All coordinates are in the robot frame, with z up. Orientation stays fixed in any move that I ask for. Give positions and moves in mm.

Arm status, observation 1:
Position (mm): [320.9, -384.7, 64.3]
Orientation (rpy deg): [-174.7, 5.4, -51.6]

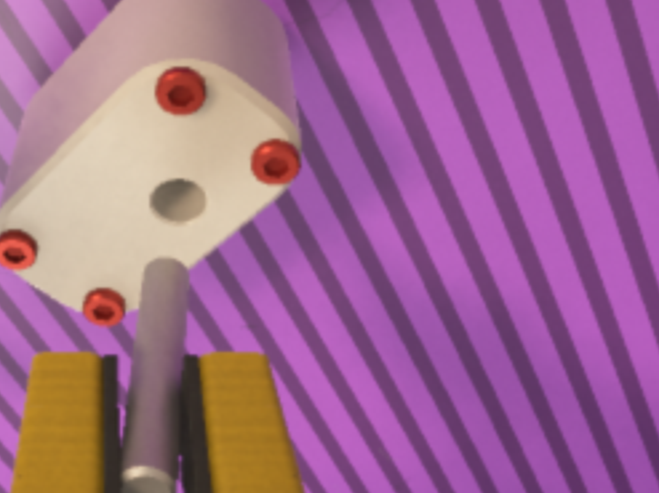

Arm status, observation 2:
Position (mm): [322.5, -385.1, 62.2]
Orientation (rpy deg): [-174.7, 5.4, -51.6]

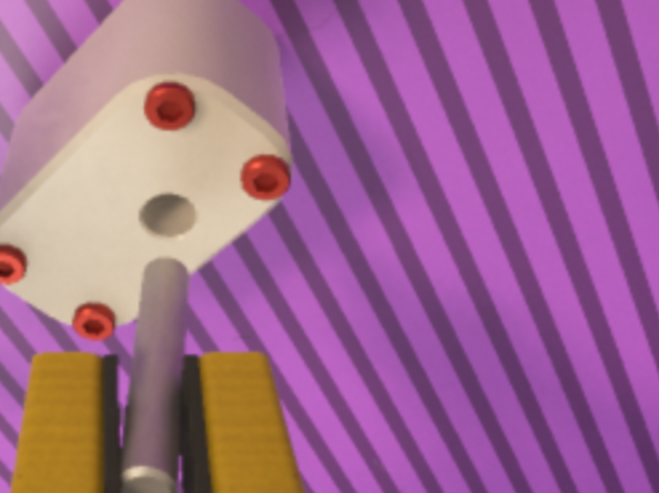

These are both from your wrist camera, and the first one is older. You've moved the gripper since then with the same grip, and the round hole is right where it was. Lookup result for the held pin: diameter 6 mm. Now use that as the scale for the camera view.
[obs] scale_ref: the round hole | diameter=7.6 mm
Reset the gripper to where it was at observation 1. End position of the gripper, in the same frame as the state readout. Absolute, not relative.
[320.9, -384.7, 64.3]
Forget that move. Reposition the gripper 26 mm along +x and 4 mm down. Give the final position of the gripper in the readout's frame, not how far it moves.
[348.5, -385.1, 58.2]
